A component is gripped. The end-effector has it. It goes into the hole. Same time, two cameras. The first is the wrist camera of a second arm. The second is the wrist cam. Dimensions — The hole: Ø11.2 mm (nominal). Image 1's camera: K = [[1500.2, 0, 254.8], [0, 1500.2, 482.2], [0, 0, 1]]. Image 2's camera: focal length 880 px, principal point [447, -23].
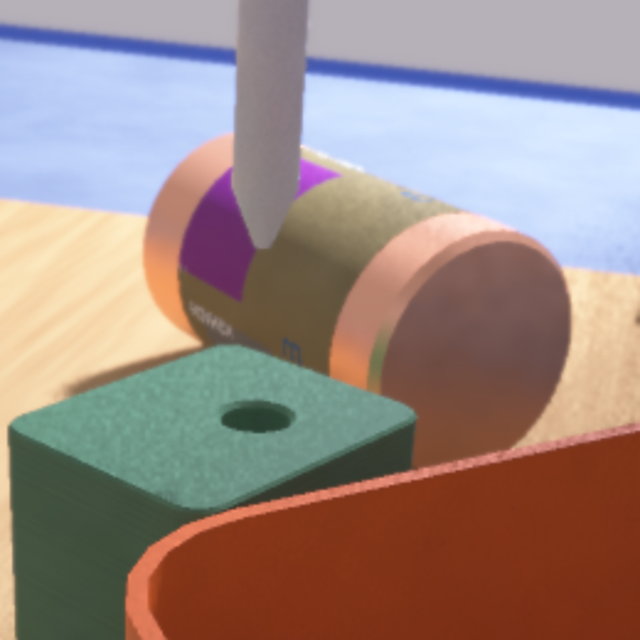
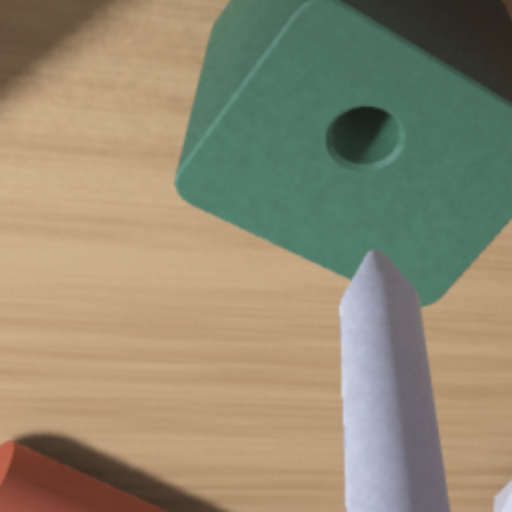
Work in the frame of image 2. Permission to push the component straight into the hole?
Yes. It's lined up and straight, so slide it straight in.
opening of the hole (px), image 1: [255, 416]
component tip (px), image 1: [262, 246]
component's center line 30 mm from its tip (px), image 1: [272, 40]
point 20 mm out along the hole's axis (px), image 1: [260, 295]
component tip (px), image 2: [375, 256]
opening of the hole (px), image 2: [365, 138]
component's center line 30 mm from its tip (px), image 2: [393, 456]
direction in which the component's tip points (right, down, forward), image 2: [-0.14, -0.40, 0.91]
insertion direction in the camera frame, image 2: [-0.13, -0.40, 0.91]
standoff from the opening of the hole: 27.7 mm
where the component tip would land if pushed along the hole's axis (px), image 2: [365, 138]
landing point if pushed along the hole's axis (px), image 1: [255, 416]
